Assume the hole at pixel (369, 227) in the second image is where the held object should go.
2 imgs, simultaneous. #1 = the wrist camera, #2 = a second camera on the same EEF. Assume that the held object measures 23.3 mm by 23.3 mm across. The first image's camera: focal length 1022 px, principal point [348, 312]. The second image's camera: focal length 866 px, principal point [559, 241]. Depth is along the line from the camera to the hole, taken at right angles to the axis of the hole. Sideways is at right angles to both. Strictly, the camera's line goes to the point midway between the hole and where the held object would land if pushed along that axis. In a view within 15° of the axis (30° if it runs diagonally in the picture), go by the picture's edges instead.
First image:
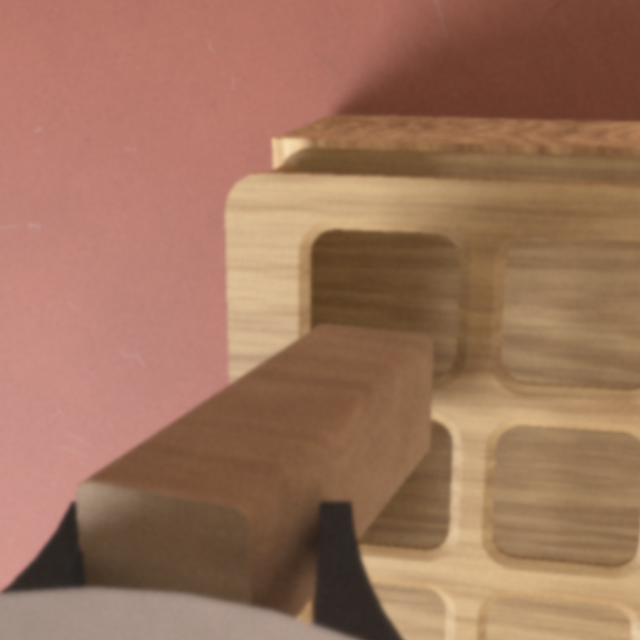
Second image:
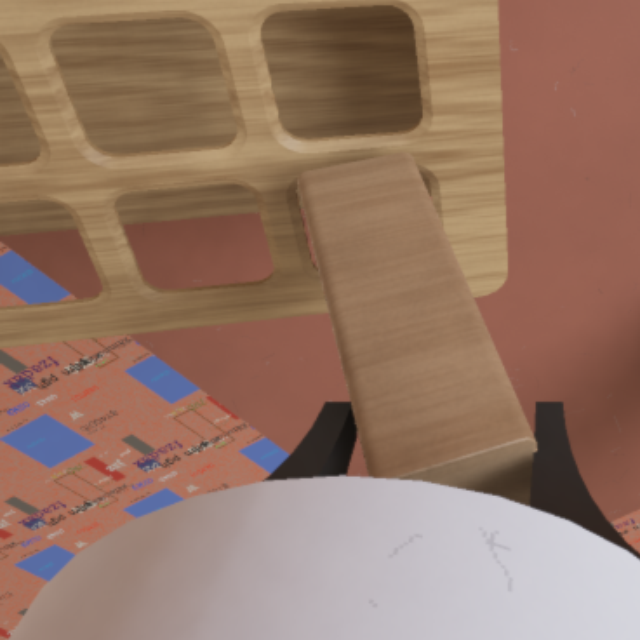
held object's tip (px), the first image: [372, 388]
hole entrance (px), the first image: [382, 305]
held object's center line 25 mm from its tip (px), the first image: [322, 434]
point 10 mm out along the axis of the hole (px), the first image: [375, 319]
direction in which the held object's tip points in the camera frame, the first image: [0.35, -0.24, 0.90]
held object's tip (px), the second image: [362, 207]
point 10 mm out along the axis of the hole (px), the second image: [369, 255]
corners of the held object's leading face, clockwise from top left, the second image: [295, 172], [412, 149], [423, 237], [316, 262]
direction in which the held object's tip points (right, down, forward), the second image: [-0.35, -0.60, 0.72]
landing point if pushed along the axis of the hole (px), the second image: [363, 179]
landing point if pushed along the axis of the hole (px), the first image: [379, 371]
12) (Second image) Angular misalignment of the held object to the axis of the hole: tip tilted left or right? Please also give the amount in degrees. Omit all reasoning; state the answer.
11 deg left
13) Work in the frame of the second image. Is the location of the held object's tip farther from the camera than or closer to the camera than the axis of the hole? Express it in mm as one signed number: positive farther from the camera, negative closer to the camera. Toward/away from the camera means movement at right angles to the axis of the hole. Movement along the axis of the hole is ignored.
-13.2
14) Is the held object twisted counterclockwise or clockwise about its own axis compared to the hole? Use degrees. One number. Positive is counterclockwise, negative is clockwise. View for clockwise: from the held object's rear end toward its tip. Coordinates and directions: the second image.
+1
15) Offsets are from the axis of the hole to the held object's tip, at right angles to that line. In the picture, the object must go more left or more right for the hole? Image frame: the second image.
More right
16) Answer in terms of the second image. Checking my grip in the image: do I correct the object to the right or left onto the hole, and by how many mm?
Right, 1.4 mm
